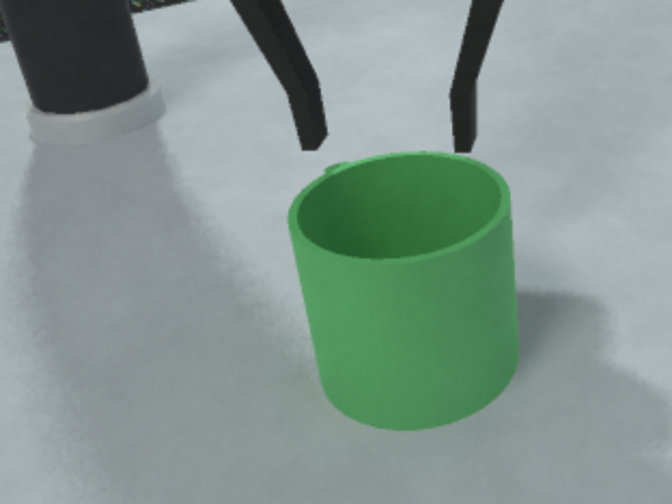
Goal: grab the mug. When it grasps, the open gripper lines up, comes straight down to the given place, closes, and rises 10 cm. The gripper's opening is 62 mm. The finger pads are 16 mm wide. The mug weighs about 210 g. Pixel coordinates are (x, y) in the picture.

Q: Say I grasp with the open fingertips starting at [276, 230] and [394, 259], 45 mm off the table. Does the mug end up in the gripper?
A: Yes
